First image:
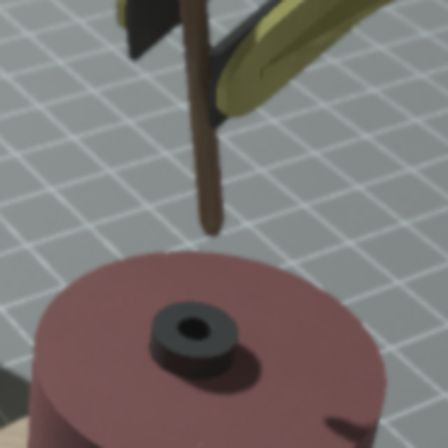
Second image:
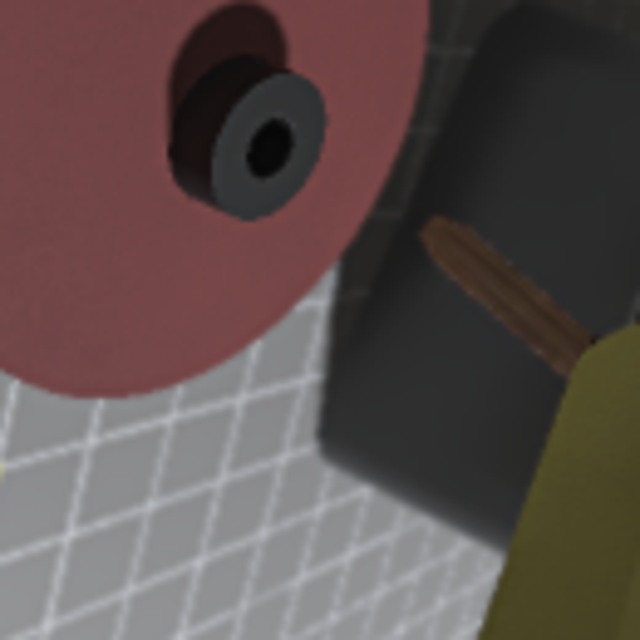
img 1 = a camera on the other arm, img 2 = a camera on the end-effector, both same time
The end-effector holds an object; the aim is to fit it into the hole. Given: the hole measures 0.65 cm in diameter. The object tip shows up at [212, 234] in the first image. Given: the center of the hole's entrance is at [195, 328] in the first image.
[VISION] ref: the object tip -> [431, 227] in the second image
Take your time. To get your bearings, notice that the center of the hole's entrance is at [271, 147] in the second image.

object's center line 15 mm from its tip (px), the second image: [544, 325]
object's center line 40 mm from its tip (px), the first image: [194, 12]
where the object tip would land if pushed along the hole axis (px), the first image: [199, 325]

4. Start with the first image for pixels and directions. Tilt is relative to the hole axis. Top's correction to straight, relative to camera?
13° toward the camera.
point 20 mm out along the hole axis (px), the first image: [207, 241]

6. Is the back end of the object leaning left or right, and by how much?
Left, 12°
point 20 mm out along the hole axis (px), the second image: [432, 219]
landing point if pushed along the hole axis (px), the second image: [262, 151]

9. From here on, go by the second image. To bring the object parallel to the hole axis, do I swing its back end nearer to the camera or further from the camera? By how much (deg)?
nearer, 6°

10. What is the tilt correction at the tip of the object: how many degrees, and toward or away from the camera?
6° away from the camera

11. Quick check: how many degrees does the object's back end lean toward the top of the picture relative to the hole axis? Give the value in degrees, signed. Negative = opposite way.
-16
